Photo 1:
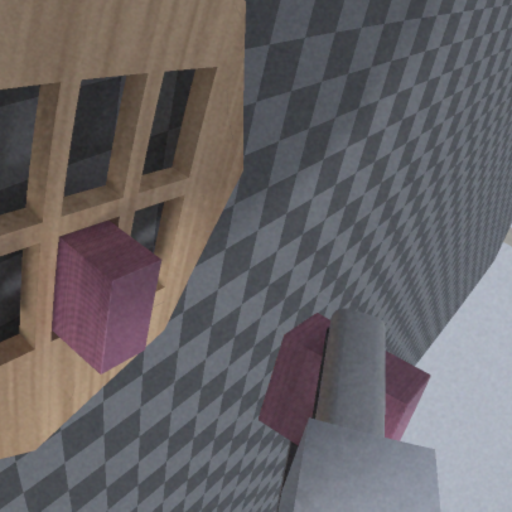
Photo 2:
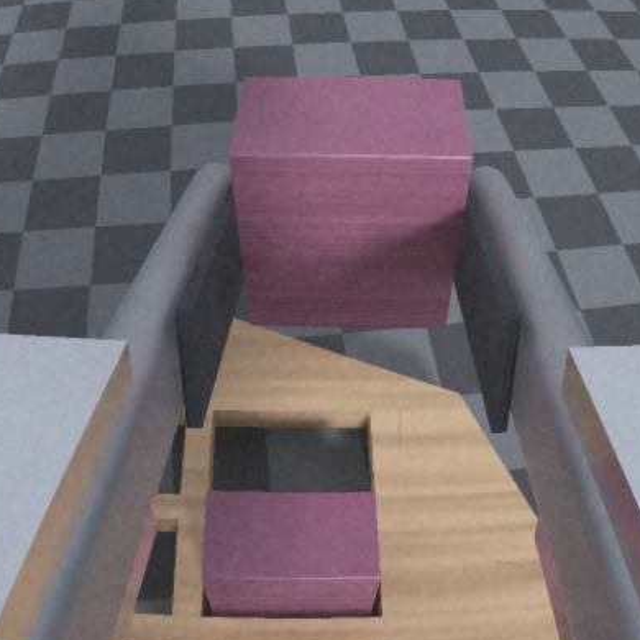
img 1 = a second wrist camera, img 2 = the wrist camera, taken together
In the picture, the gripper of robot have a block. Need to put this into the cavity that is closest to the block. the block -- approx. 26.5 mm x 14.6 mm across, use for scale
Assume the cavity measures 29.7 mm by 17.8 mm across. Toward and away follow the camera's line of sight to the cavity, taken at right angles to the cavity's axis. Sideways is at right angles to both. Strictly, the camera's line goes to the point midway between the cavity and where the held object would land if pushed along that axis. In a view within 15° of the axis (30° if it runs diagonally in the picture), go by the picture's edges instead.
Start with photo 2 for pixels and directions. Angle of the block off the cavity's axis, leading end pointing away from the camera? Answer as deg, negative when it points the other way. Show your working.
Leading end at (348, 286)
30 mm back along its center line: (351, 121)
If it were straight, that would be at (363, 121)
The difference has a component of 0.6 px towards the camera
At about 5.43 px/mm, that's 0.6 / 5.43 = 0.1 mm
Its rear end leans asin(0.1 / 30) = 0° that way
Answer: 0
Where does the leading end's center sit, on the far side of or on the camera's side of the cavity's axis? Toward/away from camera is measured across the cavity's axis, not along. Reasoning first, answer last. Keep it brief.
Photo 2: leading end at (348, 286), cavity at (291, 452)
Photo 1: leading end at (286, 366), cavity at (151, 252)
Let g be the gap along the axis, d the offset away from photo 2's camera, and s the offset to the right in photo 2
s ≈ 8.0 mm
In photo 2 it looks 23.3 mm out along the axis: 0.46 g + 0.89 d - 0.05 s = 23.3
In photo 1 it looks 41.5 mm out along the axis: 0.85 g + 0.42 d + 0.32 s = 41.5
Solving: g = 43.9 mm, d = 4.0 mm
Answer: Far side
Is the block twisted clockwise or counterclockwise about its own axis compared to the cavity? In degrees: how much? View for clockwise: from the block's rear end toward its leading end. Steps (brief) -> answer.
Across its leading end, its midline runs from (255, 285) to (441, 287)
Matched to the cavity, that would run from (255, 288) to (441, 284)
So it's rolled about 3° clockwise
Answer: Clockwise, 3 degrees
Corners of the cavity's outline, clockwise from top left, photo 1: (134, 211), (185, 194), (165, 287), (118, 309)
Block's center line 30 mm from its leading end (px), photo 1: (395, 430)
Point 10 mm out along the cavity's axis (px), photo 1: (178, 272)
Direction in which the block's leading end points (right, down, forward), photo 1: [-0.85, -0.40, 0.34]
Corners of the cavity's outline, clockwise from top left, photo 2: (212, 410), (370, 411), (375, 496), (207, 495)
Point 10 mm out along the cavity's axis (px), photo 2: (291, 426)
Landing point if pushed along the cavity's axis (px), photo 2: (335, 436)
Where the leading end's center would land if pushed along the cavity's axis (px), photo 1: (155, 274)
